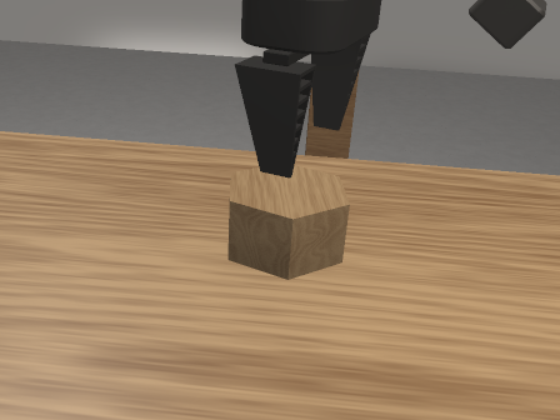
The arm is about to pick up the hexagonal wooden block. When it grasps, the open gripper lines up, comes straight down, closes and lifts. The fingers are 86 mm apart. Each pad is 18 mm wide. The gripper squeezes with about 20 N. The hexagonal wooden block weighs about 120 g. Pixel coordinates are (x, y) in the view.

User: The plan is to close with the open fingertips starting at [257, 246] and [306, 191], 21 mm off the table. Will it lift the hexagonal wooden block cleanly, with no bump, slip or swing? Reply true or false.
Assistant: true
